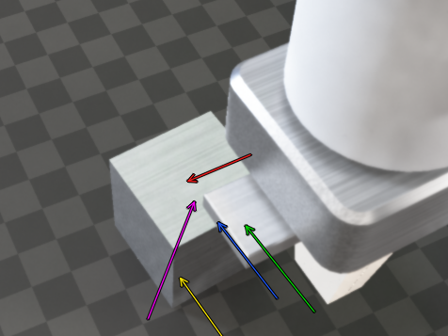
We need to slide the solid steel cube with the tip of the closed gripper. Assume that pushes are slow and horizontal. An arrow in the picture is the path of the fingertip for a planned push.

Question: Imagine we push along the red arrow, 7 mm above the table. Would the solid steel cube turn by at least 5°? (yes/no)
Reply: yes
